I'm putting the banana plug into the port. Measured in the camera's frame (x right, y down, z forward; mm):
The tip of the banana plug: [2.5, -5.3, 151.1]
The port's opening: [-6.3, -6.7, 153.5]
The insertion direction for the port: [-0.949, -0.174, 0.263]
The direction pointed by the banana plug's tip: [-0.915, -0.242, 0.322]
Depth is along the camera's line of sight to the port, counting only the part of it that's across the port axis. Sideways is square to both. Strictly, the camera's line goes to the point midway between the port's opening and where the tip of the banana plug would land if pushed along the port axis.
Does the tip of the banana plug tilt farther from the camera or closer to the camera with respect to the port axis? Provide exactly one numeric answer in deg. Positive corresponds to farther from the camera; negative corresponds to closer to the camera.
+4
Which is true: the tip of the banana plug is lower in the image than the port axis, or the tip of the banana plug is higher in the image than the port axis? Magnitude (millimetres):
Higher, 0.1 mm
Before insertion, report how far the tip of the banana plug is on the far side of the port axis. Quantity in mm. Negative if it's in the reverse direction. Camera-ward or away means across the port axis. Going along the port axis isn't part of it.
0.0
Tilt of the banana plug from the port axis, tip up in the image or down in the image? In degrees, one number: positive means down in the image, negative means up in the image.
-4
